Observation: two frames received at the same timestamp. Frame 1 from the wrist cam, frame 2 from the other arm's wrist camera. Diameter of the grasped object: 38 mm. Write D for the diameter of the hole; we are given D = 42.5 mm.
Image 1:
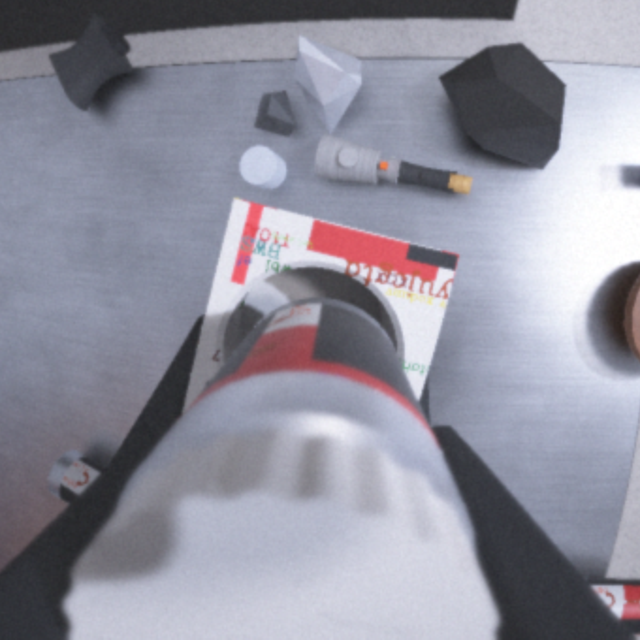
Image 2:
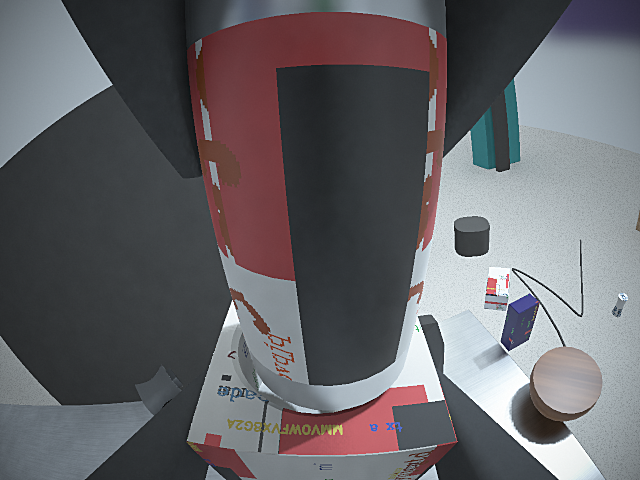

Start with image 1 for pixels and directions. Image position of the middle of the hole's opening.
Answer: (309, 354)

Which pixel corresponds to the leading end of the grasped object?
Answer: (318, 374)

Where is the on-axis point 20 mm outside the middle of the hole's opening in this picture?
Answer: (309, 378)

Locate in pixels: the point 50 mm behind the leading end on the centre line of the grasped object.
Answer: (305, 464)

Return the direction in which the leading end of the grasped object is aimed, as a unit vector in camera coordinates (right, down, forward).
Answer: [0.06, 0.06, 1.00]

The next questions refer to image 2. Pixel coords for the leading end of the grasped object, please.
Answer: (329, 346)

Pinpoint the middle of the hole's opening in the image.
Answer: (317, 338)

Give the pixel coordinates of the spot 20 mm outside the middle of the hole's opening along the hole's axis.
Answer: (316, 277)

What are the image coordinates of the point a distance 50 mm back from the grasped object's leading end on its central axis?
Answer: (320, 132)

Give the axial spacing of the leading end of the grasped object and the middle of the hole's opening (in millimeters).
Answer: 1.4 mm

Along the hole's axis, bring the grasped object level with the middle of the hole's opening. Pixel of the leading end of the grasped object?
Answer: (329, 350)

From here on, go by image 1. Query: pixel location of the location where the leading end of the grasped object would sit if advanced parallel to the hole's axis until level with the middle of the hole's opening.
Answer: (318, 372)

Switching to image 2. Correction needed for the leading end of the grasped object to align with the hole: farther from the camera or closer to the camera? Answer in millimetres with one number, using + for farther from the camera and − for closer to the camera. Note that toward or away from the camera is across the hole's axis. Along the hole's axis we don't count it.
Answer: +3.9

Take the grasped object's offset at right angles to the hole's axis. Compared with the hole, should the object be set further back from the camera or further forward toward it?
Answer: Further back

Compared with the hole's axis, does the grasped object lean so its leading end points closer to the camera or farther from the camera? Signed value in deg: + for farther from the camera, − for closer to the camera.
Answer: 0

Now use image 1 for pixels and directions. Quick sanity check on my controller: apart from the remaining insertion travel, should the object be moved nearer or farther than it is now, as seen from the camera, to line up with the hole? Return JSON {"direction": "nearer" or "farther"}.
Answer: {"direction": "nearer"}

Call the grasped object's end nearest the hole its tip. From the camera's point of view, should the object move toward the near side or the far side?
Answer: Toward the near side.

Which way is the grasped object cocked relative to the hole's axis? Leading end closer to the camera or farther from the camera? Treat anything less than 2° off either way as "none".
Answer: none
